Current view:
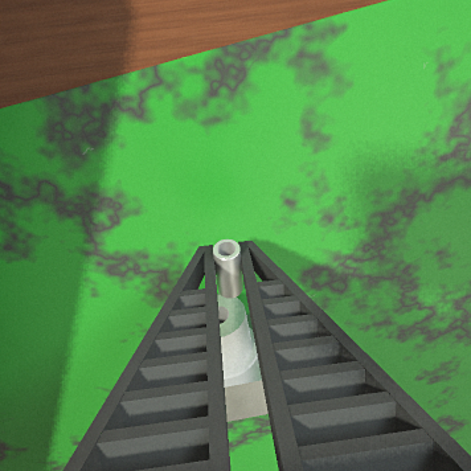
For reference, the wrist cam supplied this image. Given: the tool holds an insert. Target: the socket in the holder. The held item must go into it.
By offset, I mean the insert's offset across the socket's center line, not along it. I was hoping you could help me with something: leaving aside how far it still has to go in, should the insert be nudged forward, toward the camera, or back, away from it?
back
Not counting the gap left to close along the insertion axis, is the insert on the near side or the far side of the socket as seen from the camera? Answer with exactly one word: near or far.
near
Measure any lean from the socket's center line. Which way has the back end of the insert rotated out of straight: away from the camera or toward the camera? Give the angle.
Toward the camera, 9°
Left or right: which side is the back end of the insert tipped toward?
Right
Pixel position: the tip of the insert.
(230, 288)
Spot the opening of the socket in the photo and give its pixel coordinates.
(217, 315)
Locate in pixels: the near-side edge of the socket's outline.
(219, 324)
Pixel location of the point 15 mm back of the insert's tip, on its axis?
(227, 254)
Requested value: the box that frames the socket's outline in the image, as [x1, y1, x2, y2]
[205, 306, 229, 324]
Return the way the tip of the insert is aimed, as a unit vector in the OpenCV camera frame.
[0.02, 0.69, 0.72]
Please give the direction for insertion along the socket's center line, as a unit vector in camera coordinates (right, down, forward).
[0.12, 0.78, 0.61]
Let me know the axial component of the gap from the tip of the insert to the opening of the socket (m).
0.015 m
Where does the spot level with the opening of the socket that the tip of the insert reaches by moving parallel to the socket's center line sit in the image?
(238, 321)
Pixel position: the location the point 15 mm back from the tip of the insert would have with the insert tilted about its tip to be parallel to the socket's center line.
(221, 248)
